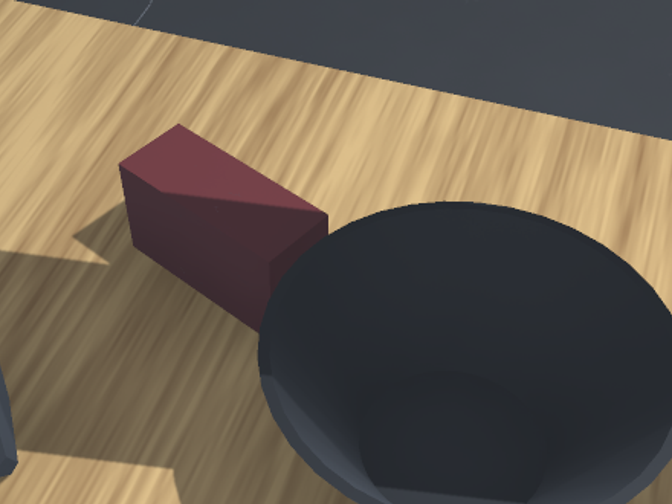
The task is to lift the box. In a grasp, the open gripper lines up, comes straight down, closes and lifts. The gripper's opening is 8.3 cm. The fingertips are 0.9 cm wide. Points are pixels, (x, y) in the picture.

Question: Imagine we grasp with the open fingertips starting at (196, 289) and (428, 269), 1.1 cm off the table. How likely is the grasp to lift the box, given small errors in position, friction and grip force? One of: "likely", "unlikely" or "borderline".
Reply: unlikely
